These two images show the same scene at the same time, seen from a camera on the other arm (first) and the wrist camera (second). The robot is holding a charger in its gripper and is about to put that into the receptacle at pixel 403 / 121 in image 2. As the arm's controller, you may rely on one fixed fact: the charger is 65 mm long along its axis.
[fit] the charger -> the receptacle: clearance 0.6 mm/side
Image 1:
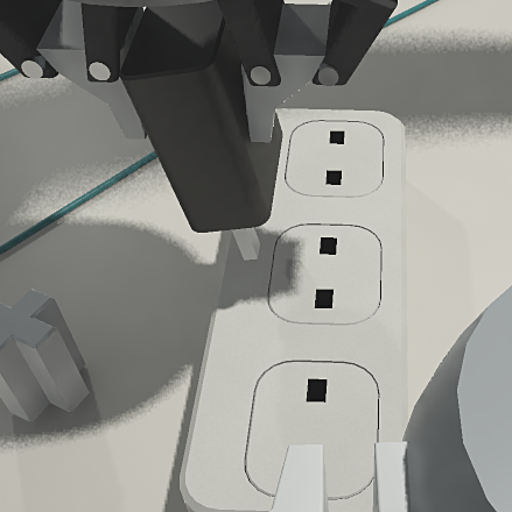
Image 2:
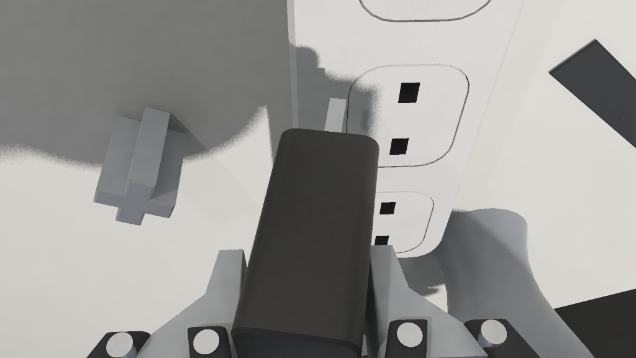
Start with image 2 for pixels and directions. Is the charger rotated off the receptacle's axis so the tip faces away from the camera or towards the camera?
away
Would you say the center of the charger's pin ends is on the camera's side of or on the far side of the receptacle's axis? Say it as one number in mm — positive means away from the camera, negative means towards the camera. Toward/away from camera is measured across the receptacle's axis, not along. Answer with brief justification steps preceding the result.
Image 2: tip at (336, 136), receptacle at (403, 121)
Image 1: tip at (257, 226), receptacle at (326, 271)
Let g be the gap along the axis, d the offset away from image 2's camera, and s the offset to the right in image 2
s ≈ -19.1 mm
In image 2 it looks 0.3 mm out along the axis: 0.72 g + 0.69 d + 0.06 s = 0.3
In image 1 it looks 14.1 mm out along the axis: 0.69 g - 0.72 d + 0.07 s = 14.1
Solving: g = 11.8 mm, d = -10.2 mm
So: -10.2
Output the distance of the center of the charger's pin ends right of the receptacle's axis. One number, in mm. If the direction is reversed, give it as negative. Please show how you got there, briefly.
Tip at (336, 136), receptacle at (403, 121)
Gap along the axis ≈ 11.7 mm
Pushed straight in, it lands at (334, 106)
Its miss has a component of 66.7 px left
Scale that way ≈ 3.49 px/mm
Offset = 66.7 / 3.49 = 19.1 mm
So: -19.1
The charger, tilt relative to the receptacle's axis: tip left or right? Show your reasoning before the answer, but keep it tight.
Tip at (336, 136)
50 mm back along its center line: (309, 308)
If it were straight, that would be at (350, 311)
The difference has a component of 40.5 px left
At about 4.75 px/mm, that's 40.5 / 4.75 = 8.5 mm
Its rear end leans asin(8.5 / 50) = 10° that way, so its tip points right
So: right
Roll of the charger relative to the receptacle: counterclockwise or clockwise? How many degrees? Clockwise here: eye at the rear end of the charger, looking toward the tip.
0 degrees
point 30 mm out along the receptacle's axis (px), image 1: (323, 196)
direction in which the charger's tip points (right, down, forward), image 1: [0.16, 0.61, 0.77]
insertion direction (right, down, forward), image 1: [-0.01, 0.61, 0.79]
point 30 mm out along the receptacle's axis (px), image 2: (420, 203)
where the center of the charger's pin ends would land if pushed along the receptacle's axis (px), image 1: (260, 254)
